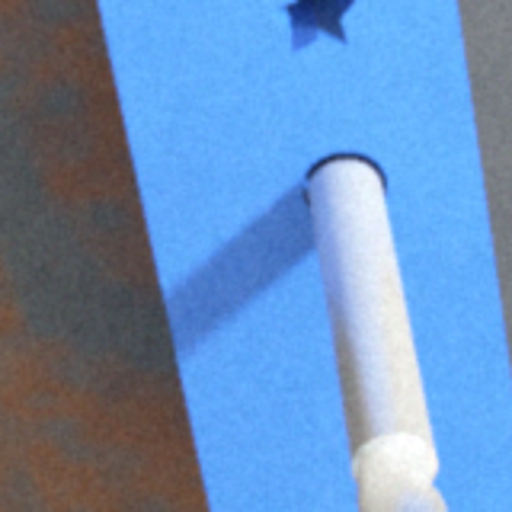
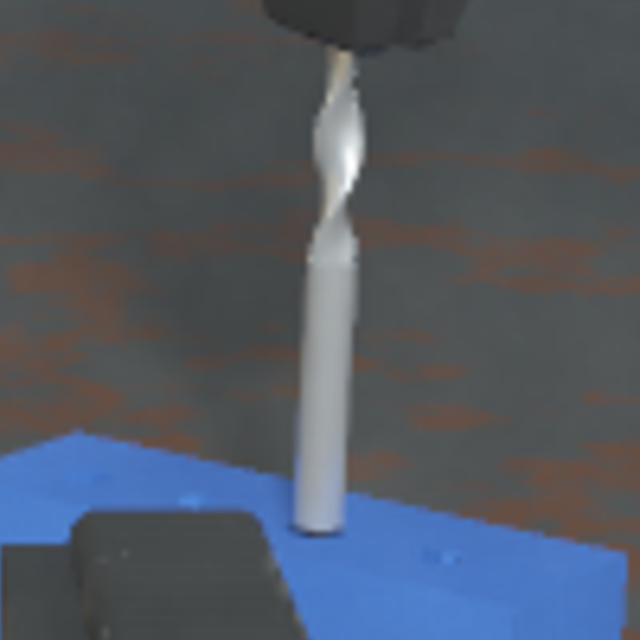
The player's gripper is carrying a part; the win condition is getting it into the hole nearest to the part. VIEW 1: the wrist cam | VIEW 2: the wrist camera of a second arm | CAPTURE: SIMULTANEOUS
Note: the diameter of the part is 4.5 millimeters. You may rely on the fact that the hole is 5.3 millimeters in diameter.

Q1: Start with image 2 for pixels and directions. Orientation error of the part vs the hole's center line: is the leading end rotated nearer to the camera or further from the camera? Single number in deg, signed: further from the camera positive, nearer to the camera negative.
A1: 0
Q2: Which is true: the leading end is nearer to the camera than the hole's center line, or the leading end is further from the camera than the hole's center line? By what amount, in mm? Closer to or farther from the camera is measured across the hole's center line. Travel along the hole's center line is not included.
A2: Nearer, 0.1 mm
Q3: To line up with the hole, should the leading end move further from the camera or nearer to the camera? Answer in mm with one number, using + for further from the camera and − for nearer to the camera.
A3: 0.1
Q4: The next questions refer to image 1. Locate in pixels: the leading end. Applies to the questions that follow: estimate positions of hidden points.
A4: (344, 186)
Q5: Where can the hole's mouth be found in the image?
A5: (344, 186)
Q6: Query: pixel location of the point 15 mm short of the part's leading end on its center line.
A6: (372, 346)
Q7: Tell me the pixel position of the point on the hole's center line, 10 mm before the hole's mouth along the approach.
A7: (363, 289)
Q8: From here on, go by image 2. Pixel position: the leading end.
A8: (317, 527)
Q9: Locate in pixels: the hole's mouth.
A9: (315, 529)
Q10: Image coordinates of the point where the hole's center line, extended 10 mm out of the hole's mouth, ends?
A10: (321, 422)
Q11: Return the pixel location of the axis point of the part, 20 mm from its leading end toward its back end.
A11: (328, 312)
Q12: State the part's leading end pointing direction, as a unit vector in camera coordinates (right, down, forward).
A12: [-0.02, 0.97, 0.23]
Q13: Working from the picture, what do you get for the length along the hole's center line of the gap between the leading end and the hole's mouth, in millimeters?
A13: 0.1 mm
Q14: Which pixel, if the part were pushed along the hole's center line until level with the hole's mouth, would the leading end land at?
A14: (317, 529)
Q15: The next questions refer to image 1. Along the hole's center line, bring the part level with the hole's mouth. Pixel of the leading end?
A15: (343, 184)
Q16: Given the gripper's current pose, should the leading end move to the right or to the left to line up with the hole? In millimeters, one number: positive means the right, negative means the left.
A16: 0.0
